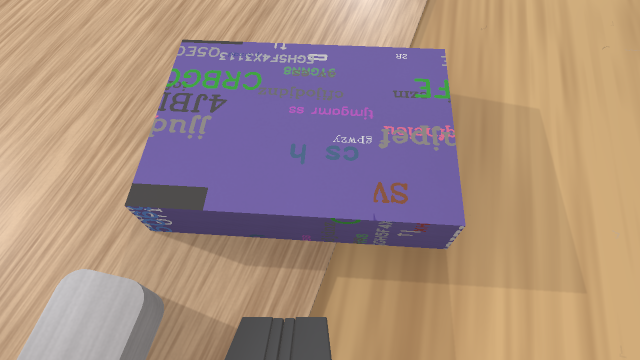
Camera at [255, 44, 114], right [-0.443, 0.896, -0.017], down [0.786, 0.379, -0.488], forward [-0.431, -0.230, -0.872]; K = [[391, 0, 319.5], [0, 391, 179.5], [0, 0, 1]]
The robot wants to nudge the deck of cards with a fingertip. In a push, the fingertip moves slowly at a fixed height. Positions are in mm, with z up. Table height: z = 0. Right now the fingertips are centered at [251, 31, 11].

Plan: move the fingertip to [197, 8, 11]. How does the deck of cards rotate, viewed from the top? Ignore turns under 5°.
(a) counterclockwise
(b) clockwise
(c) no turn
c

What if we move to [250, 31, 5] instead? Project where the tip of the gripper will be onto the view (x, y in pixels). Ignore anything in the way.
[289, 354]
